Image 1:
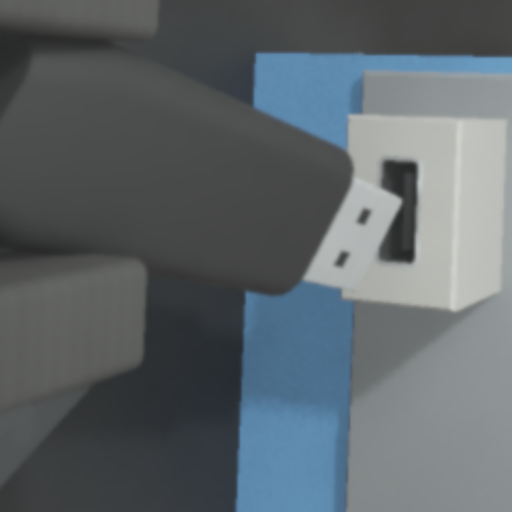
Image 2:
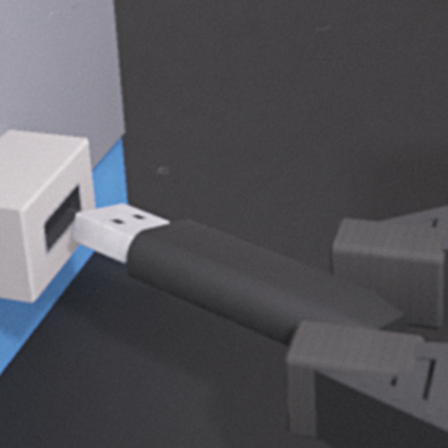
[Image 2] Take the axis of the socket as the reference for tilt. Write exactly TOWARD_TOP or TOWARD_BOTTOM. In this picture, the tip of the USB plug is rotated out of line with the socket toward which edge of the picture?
TOWARD_TOP
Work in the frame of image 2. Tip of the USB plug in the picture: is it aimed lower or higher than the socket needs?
higher
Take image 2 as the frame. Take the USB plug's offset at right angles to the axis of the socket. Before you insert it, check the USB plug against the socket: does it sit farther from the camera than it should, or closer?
Farther
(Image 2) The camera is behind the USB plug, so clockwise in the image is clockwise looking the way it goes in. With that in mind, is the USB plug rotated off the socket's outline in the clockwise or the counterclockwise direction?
It's rotated off in the clockwise direction.
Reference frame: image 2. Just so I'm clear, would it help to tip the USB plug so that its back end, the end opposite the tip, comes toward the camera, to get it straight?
No
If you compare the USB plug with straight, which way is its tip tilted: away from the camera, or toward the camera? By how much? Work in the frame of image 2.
Away from the camera, 12 degrees
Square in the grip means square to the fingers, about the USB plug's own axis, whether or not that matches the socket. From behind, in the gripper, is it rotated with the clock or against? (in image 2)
with
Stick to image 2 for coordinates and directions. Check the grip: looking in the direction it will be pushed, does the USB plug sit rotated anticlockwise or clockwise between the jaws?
It sits rotated clockwise between the jaws.
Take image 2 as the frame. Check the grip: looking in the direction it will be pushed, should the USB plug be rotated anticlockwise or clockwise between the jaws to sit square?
It should be rotated anticlockwise between the jaws.
